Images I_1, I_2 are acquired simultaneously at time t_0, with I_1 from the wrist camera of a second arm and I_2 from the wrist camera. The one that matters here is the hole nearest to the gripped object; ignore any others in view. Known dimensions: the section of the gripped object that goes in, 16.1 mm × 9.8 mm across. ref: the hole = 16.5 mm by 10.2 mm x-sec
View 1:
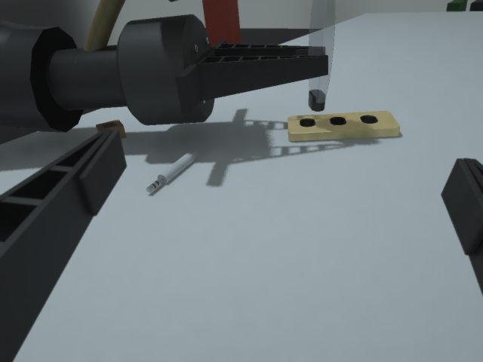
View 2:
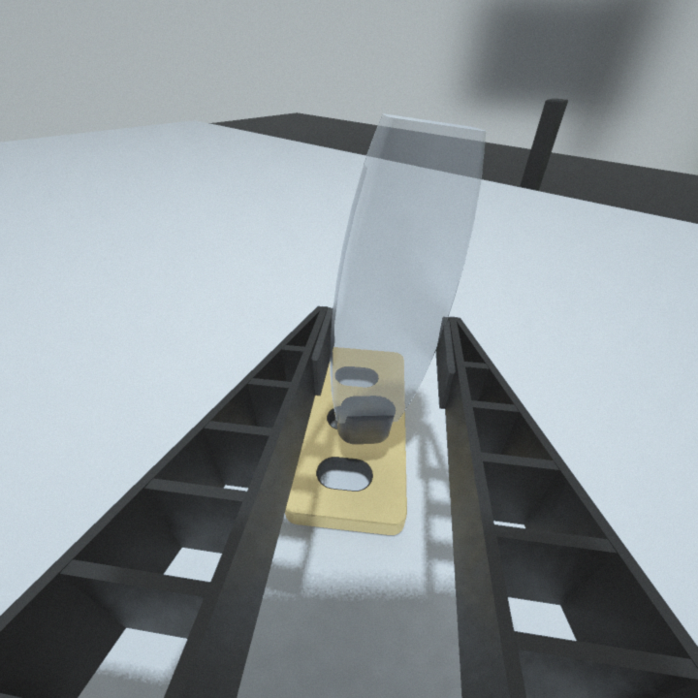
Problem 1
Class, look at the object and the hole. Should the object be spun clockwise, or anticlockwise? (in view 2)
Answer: clockwise

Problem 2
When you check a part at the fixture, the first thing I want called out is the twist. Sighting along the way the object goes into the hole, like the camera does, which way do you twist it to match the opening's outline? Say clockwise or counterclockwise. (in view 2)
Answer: clockwise

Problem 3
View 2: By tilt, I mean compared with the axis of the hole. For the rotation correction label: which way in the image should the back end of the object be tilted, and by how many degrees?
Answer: Left, 6°

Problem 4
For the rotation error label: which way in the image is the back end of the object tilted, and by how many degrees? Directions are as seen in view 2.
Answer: Right, 6°

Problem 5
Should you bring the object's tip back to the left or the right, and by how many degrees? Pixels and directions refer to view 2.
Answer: The right, 6°

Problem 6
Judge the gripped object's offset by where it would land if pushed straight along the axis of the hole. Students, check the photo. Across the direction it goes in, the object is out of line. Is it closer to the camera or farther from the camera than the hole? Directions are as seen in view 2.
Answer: Farther

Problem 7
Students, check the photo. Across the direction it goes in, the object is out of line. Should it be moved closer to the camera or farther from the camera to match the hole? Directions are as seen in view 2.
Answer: Closer

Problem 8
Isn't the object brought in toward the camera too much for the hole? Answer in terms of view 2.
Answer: No

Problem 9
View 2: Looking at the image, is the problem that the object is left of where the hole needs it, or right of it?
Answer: It's right of it.

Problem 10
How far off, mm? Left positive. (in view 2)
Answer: -5 mm

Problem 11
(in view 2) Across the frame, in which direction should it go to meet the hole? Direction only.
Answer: left

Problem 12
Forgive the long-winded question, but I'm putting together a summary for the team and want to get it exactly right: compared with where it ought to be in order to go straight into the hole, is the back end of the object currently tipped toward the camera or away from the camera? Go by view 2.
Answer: Away

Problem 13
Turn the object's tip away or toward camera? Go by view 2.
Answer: away

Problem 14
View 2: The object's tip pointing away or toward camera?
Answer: toward

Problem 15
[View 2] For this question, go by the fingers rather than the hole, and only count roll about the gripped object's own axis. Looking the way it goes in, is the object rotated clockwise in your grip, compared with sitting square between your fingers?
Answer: No
